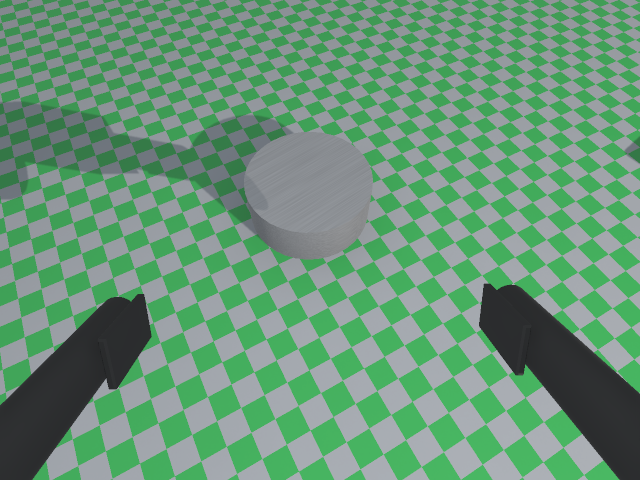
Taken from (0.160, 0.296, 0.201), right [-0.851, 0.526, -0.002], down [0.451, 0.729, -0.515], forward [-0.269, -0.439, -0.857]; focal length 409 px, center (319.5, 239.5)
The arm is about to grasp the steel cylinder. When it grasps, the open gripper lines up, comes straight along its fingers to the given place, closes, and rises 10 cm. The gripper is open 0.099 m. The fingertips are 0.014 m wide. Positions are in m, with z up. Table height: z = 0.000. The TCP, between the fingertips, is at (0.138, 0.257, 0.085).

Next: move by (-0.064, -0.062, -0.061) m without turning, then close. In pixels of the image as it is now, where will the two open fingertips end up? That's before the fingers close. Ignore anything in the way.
(266, 201) and (451, 196)

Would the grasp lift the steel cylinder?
No.
